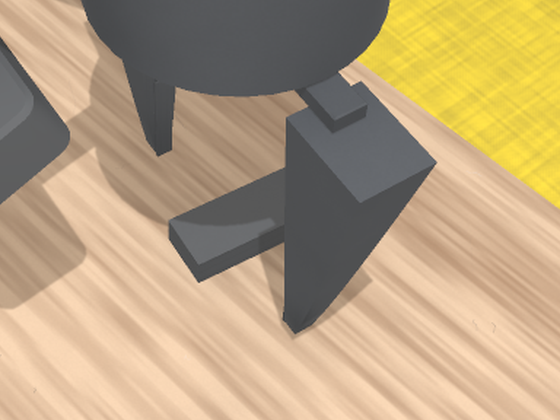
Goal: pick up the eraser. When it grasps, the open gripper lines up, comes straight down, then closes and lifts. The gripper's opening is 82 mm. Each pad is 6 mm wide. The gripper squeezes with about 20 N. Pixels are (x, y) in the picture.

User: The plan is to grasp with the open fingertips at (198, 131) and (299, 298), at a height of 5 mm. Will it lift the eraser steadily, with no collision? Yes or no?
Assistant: Yes
